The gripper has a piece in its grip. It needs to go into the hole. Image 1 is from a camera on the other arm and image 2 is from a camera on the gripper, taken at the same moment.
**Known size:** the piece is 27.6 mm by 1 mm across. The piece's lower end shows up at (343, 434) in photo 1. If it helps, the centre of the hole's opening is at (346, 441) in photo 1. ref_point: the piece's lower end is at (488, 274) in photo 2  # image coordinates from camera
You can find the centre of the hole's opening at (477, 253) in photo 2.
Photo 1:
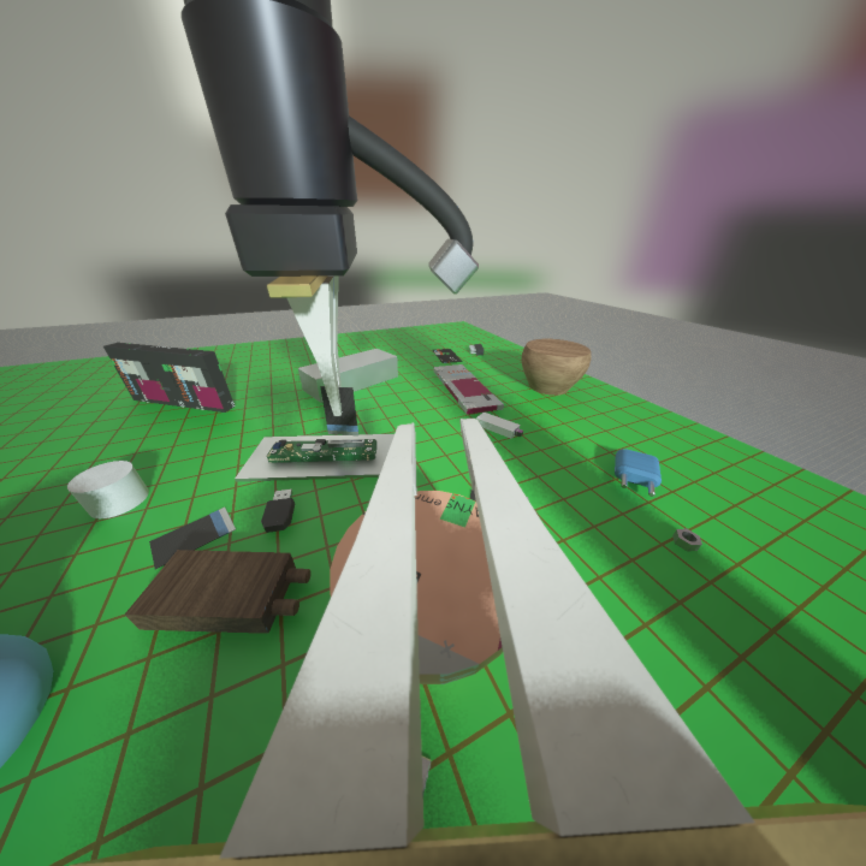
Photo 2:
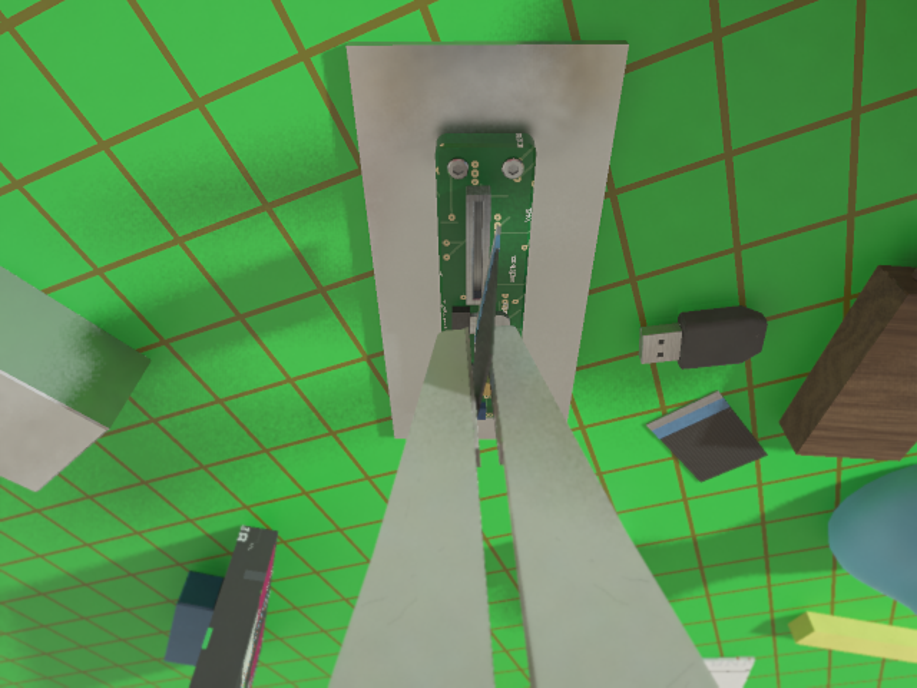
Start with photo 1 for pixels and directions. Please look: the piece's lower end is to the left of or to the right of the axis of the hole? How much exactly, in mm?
1 mm left

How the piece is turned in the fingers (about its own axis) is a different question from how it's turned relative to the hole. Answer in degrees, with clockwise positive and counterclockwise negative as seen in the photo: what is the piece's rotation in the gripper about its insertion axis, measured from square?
+13°

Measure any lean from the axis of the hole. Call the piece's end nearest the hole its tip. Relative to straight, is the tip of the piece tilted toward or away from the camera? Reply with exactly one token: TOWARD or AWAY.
TOWARD

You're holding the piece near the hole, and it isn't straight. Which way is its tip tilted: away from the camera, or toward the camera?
toward

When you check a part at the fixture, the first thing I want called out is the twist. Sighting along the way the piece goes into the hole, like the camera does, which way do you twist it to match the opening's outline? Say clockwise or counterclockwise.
counterclockwise

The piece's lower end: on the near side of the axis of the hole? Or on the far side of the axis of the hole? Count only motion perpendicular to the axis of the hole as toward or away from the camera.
Near side

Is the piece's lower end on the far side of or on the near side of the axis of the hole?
Near side
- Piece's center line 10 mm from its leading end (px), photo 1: (342, 424)
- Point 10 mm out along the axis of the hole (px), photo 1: (344, 431)
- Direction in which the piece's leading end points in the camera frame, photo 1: [-0.01, 0.87, 0.49]
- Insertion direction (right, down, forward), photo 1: [-0.01, 0.84, 0.54]
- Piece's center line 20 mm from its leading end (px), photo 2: (484, 325)
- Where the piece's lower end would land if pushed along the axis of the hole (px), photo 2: (487, 256)
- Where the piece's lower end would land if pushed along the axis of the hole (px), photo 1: (344, 442)
